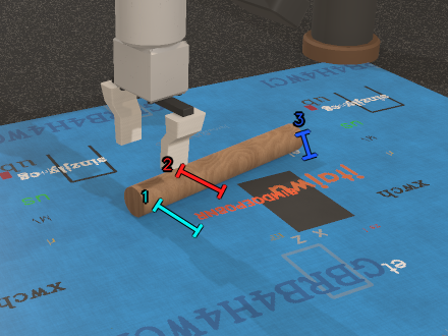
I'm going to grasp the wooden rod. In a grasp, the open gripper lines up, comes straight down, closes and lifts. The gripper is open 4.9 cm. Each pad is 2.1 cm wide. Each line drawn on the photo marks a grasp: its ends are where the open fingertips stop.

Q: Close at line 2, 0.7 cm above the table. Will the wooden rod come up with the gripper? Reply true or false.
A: true
